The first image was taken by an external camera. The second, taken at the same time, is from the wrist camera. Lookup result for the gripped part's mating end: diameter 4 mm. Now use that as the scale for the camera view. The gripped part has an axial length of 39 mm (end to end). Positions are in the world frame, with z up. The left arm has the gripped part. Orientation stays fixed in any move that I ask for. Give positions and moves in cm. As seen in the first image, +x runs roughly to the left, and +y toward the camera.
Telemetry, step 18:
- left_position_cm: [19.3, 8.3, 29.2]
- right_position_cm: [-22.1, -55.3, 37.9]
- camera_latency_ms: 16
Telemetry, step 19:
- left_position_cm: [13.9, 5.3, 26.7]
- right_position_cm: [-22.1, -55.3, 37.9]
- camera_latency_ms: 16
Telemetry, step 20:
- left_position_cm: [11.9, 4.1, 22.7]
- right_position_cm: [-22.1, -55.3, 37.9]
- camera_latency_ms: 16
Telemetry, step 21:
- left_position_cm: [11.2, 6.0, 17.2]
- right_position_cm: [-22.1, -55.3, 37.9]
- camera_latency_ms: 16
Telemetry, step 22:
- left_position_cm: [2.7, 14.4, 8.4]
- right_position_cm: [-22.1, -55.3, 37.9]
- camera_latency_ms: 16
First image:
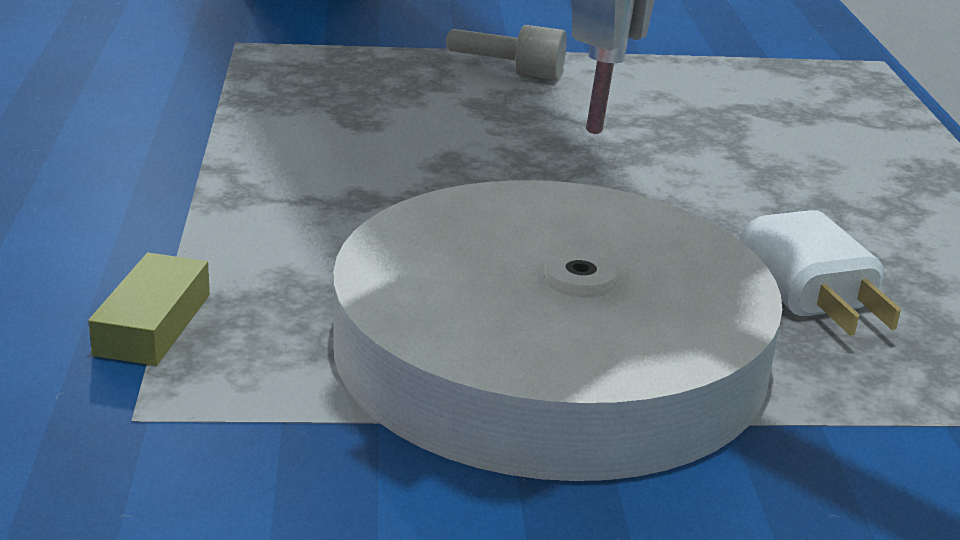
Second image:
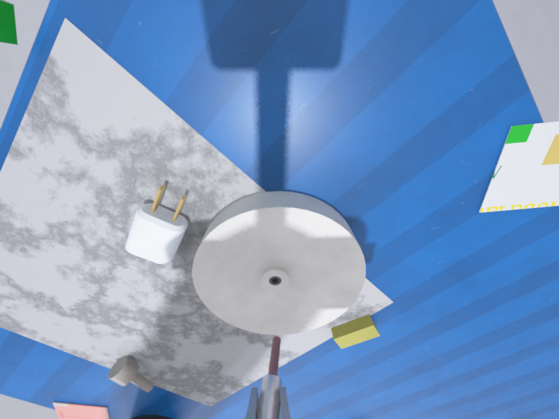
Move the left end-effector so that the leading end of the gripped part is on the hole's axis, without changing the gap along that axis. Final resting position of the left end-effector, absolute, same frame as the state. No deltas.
[2.7, 14.3, 8.4]
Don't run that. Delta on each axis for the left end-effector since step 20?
[-9.2, 10.3, -14.3]
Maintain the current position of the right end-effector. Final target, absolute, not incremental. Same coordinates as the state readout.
[-22.1, -55.3, 37.9]
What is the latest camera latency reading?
16 ms
